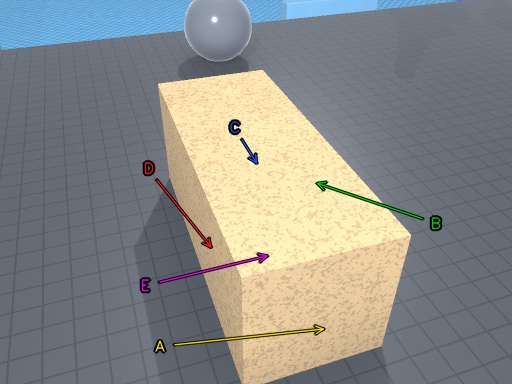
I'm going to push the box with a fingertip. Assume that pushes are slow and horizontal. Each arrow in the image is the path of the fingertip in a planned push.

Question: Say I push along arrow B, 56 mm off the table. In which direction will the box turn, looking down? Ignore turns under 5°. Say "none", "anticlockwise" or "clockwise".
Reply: clockwise
